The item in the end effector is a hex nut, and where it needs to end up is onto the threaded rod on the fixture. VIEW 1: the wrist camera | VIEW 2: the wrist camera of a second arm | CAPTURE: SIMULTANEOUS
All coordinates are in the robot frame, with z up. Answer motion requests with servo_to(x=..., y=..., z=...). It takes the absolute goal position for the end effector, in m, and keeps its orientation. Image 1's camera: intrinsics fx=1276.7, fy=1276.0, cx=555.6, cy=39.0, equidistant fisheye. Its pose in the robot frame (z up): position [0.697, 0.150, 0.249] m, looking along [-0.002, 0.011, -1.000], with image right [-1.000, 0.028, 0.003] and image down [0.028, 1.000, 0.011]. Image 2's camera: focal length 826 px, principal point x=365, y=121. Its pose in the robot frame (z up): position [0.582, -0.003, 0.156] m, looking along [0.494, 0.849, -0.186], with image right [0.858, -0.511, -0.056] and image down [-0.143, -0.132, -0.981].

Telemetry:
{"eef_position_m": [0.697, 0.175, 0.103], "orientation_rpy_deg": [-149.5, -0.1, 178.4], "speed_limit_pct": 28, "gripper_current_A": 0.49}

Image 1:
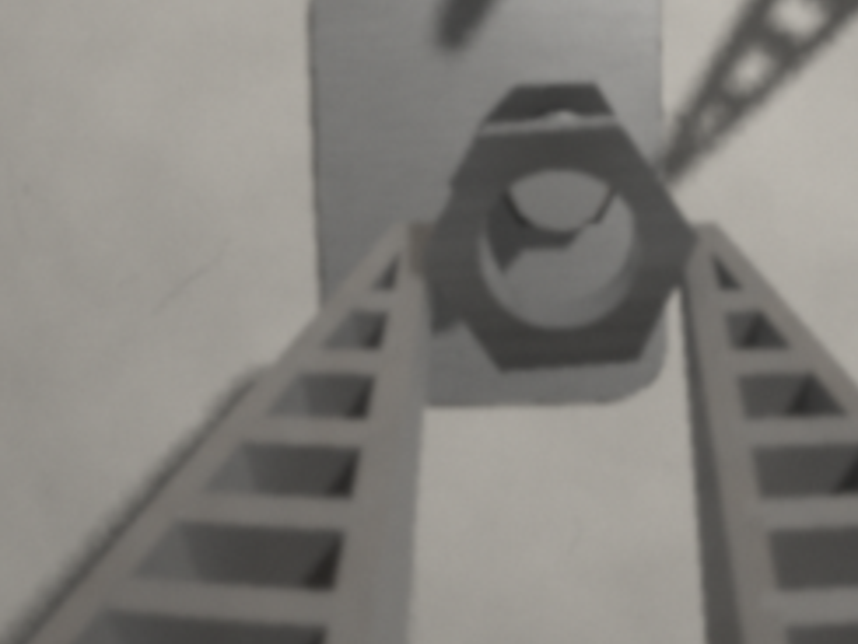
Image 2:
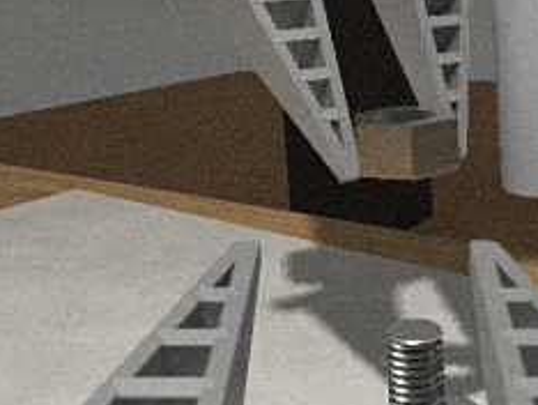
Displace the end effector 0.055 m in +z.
servo_to(x=0.697, y=0.175, z=0.158)

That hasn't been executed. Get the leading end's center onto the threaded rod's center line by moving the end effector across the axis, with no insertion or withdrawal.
servo_to(x=0.697, y=0.175, z=0.103)
